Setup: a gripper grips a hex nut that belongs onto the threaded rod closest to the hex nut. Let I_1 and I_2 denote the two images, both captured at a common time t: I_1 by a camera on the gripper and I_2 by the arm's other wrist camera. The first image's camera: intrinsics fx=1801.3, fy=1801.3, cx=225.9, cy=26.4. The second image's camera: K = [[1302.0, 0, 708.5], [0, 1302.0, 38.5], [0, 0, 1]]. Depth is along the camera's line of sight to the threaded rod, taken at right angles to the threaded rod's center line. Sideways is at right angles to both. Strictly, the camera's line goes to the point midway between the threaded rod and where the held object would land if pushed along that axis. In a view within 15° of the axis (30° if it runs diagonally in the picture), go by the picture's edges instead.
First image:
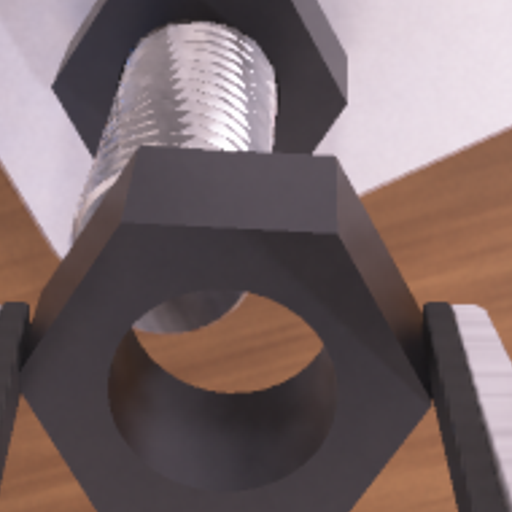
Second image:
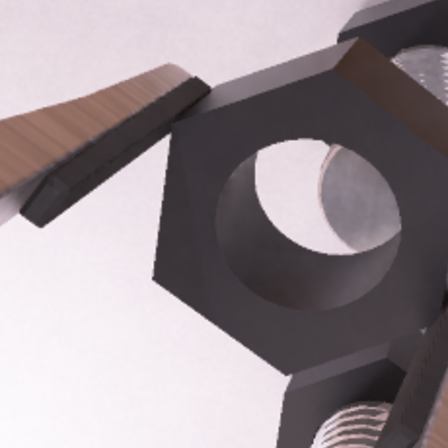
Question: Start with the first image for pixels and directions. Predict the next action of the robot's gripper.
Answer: Shift the hex nut 5.9 mm left. Then push it straight on.
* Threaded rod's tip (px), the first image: (164, 253)
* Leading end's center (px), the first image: (231, 301)
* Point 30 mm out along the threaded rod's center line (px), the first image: (119, 460)
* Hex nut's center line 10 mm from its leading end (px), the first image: (225, 366)
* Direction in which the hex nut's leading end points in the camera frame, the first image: [0.05, -0.33, 0.94]
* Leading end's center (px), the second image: (338, 178)
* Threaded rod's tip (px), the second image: (391, 195)
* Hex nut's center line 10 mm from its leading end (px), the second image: (317, 212)
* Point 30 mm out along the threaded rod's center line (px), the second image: (340, 318)
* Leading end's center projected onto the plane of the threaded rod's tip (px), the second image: (349, 157)
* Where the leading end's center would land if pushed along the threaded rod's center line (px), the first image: (236, 263)
